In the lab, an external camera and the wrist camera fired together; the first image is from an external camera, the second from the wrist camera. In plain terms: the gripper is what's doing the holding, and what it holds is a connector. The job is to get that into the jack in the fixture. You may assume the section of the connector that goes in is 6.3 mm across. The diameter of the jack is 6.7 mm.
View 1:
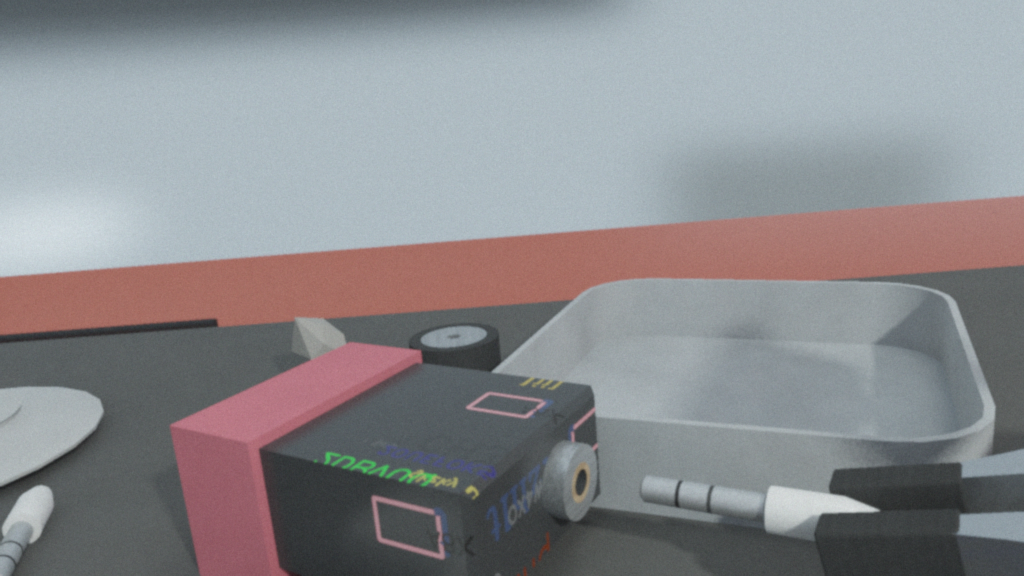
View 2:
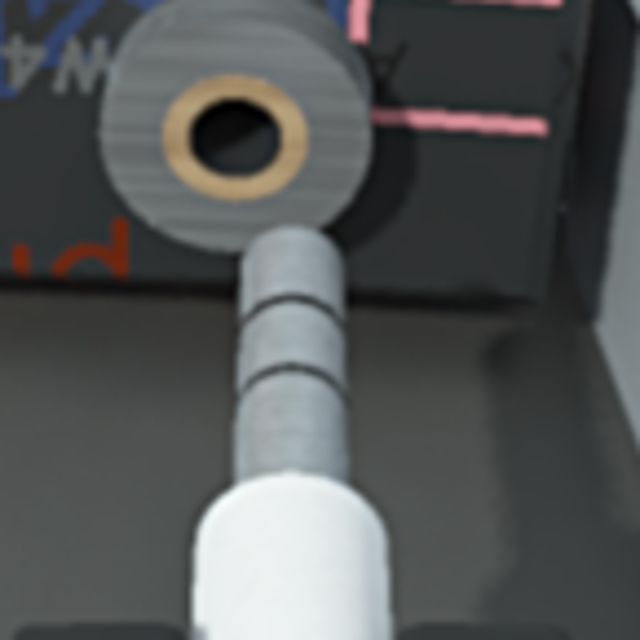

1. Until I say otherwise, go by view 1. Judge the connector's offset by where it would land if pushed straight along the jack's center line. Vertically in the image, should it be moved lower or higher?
Lower
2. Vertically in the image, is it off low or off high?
High
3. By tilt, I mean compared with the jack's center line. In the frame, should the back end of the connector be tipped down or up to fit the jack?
down
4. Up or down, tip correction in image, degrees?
Up 2°
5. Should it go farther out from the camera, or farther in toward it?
Farther in toward the camera, 4.2 mm.
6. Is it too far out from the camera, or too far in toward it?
Too far out from the camera, 4.2 mm.
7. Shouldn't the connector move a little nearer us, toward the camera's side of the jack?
Yes
